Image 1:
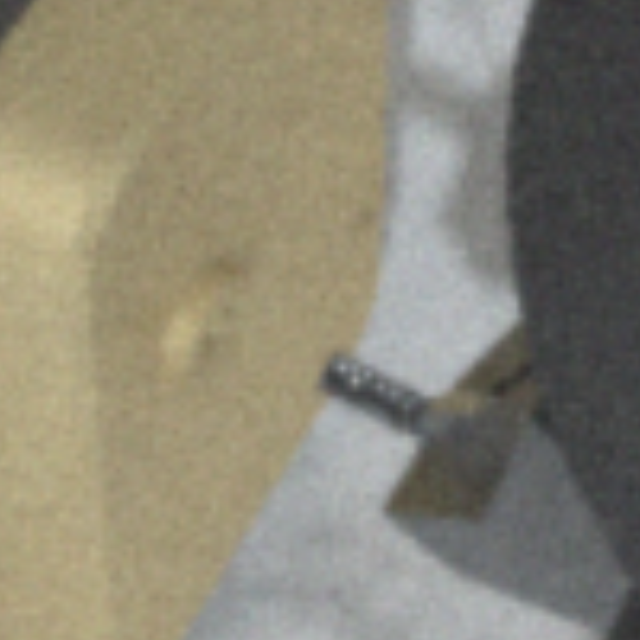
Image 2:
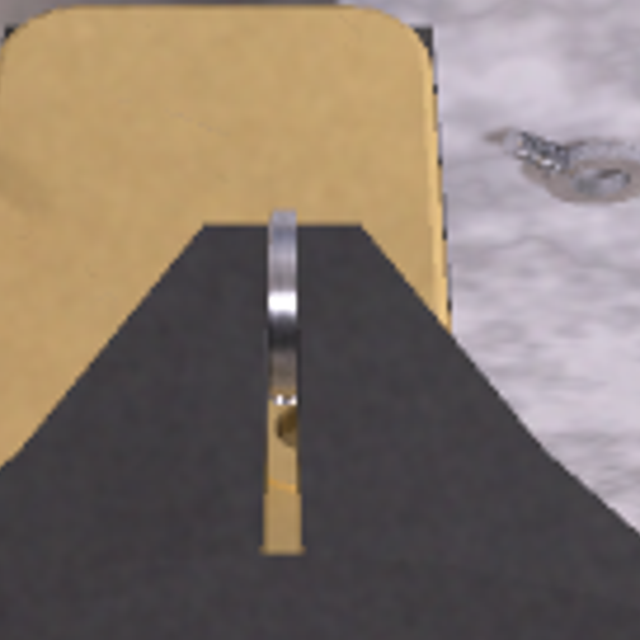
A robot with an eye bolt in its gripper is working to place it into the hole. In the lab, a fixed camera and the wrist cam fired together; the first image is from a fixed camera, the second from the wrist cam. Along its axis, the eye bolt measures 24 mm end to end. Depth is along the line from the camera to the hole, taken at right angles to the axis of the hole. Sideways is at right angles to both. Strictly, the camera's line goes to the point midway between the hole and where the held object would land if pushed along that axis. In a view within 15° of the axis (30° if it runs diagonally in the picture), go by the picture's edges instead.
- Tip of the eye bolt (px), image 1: (325, 369)
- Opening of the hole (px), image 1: (216, 332)
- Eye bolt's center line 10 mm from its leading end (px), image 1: (433, 425)
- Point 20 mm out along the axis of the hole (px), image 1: (432, 434)
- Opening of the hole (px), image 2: (297, 426)
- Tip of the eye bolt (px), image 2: (282, 385)
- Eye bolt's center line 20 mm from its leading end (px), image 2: (282, 282)
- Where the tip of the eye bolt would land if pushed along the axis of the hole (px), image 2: (282, 419)
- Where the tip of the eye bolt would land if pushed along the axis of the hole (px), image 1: (226, 322)

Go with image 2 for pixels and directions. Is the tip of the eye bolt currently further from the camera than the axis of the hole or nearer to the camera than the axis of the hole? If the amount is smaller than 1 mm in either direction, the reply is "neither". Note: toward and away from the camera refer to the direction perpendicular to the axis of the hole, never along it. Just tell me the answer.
neither

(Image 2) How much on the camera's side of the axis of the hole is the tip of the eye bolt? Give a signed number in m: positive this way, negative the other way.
-0.0006

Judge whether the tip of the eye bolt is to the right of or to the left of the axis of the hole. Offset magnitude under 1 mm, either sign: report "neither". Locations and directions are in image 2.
Left

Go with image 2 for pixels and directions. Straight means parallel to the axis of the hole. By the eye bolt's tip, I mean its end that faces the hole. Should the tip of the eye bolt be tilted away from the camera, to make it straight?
Yes

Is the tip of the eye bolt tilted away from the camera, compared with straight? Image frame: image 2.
No

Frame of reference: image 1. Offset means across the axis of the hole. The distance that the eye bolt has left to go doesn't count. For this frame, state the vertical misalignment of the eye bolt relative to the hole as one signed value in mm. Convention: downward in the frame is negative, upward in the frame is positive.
+1.1 mm
